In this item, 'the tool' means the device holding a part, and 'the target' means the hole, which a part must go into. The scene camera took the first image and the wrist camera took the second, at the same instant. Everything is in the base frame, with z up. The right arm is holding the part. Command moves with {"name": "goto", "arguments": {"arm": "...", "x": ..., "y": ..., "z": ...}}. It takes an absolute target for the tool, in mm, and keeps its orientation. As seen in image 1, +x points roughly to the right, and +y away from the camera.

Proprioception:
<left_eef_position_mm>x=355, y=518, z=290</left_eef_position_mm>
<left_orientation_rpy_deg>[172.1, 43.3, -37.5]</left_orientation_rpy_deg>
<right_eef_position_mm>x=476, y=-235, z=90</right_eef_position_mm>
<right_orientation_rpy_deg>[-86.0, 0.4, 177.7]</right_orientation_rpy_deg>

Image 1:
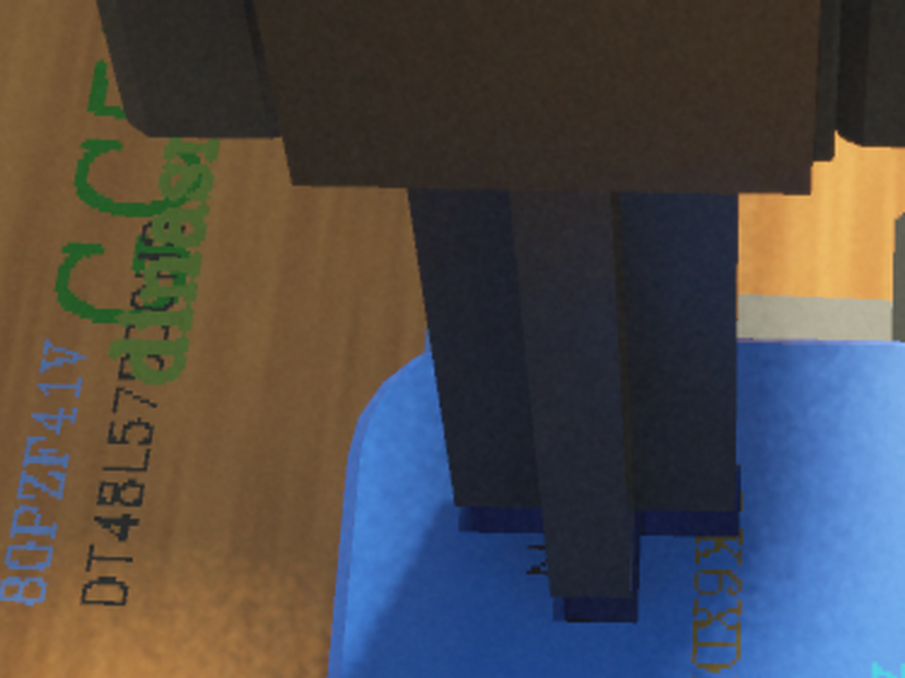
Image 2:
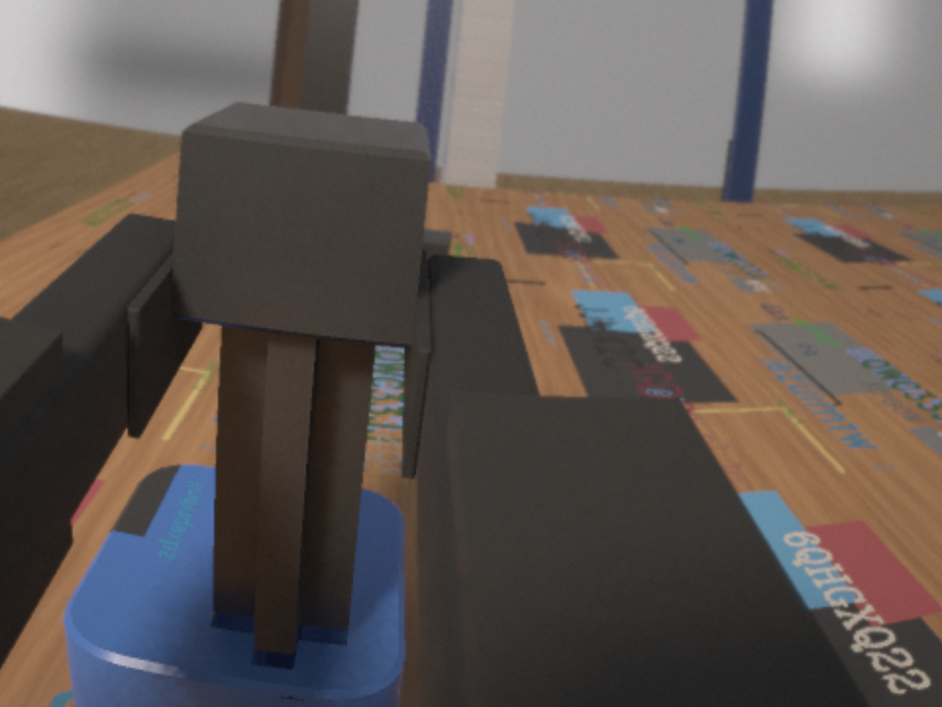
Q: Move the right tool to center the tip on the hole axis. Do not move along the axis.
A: {"name": "goto", "arguments": {"arm": "right", "x": 476, "y": -235, "z": 90}}
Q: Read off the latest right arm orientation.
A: [-86.0, 0.4, 177.7]
